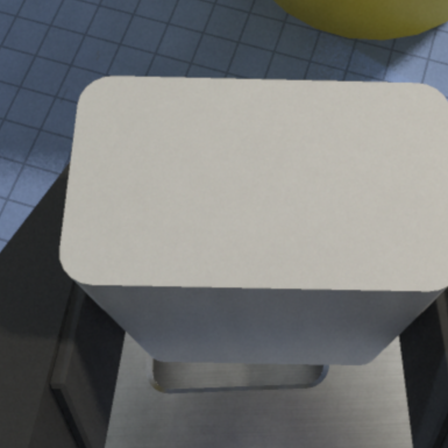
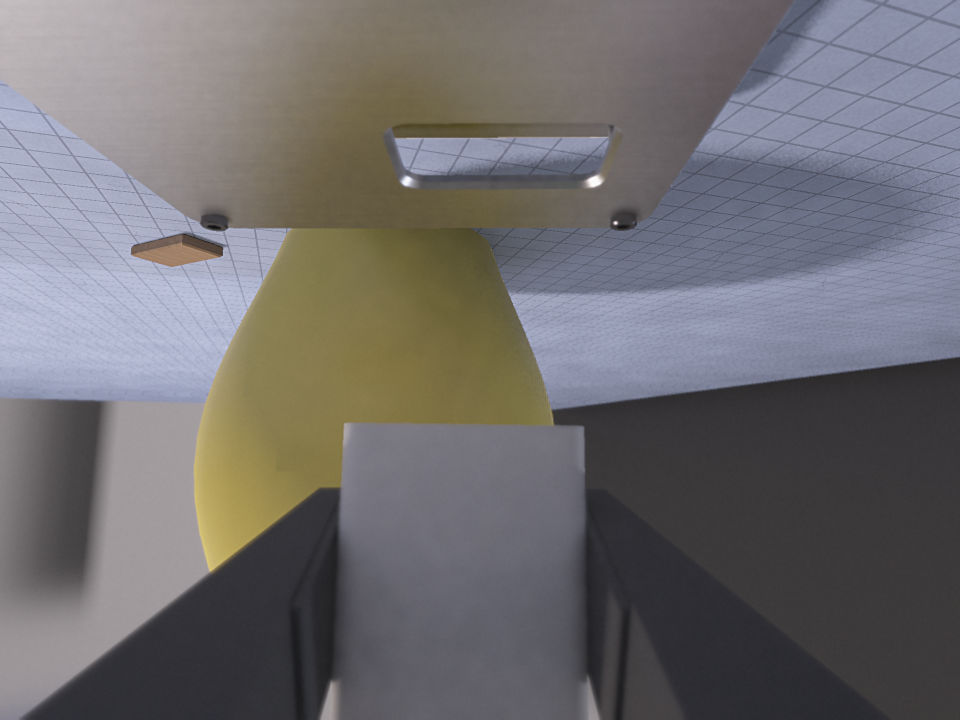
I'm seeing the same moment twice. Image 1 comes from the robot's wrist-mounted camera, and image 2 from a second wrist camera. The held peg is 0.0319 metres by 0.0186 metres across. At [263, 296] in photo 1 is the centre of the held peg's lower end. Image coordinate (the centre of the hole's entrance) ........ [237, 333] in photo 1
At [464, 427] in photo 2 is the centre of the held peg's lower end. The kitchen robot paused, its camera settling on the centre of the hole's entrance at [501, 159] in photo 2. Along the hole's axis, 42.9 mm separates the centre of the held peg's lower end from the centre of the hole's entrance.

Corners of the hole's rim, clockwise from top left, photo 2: [385, 127], [620, 125], [597, 186], [406, 187]
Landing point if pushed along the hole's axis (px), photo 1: [264, 350]
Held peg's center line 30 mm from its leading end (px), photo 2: [460, 649]
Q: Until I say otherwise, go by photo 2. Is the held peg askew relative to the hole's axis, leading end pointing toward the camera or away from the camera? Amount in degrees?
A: Away, 1 degree
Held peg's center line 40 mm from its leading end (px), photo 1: [263, 184]
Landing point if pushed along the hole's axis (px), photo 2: [468, 148]
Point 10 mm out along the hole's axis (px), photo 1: [235, 322]
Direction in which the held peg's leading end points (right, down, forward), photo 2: [0.01, -0.99, 0.17]
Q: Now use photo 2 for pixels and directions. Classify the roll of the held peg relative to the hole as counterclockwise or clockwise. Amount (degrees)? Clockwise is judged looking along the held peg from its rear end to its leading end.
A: Clockwise, 3 degrees
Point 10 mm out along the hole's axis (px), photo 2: [501, 219]
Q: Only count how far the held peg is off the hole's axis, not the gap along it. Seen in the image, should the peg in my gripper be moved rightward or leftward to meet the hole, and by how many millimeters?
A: Rightward, 5.3 mm
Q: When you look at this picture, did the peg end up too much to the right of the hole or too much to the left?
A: left
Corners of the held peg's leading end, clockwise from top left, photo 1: [153, 230], [376, 234], [380, 365], [143, 361]
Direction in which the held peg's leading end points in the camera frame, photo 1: [-0.02, 0.33, 0.94]
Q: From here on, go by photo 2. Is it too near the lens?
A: Yes
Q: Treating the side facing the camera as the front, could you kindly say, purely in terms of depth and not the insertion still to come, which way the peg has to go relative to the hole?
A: Toward the back
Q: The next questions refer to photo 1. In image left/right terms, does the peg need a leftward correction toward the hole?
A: Yes
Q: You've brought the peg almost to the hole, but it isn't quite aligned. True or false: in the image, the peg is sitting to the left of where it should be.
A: False
